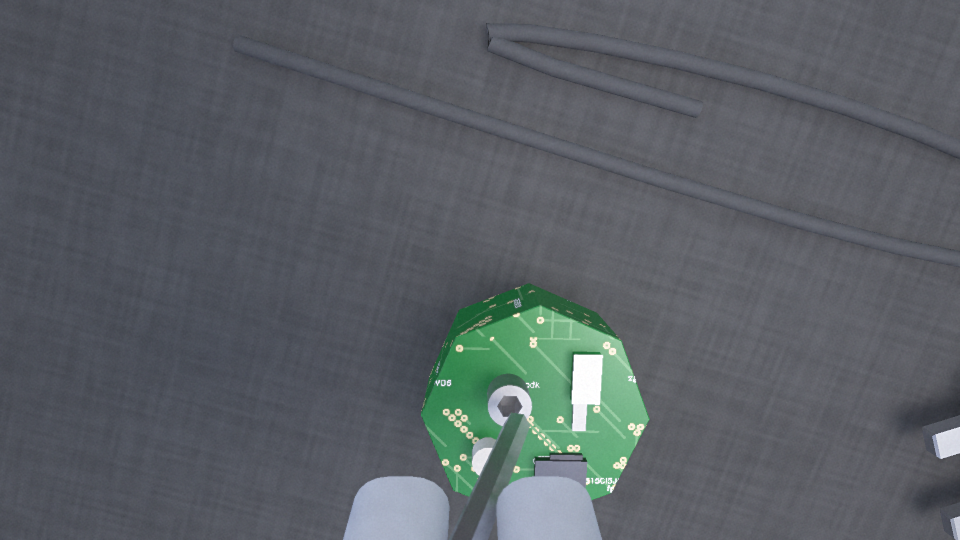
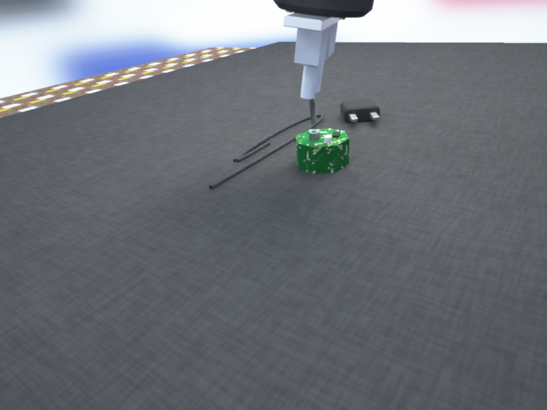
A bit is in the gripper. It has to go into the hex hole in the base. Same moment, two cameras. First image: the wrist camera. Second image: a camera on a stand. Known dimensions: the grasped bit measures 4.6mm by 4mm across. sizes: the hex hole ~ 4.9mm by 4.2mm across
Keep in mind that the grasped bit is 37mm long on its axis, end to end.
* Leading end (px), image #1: (517, 423)
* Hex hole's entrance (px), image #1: (509, 406)
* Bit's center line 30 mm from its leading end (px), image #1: (474, 524)
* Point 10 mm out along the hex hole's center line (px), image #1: (513, 429)
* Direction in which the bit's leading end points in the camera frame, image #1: [0.24, -0.17, 0.96]
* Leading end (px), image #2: (314, 123)
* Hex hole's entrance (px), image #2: (313, 131)
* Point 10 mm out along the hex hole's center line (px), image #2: (313, 119)
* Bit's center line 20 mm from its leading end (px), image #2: (312, 101)
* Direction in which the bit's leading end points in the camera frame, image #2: [0.15, 0.71, 0.69]
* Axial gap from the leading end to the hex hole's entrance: 7 mm
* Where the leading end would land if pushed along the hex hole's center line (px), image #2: (314, 131)
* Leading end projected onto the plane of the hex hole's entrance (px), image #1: (514, 407)

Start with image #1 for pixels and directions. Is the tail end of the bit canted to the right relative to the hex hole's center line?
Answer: No

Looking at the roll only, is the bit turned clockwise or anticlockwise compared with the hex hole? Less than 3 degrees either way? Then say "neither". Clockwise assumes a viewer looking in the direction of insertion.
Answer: neither

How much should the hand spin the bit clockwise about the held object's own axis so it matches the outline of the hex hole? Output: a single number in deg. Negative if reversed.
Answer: 1

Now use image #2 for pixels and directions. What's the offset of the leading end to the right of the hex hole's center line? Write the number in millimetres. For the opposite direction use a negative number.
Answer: 0
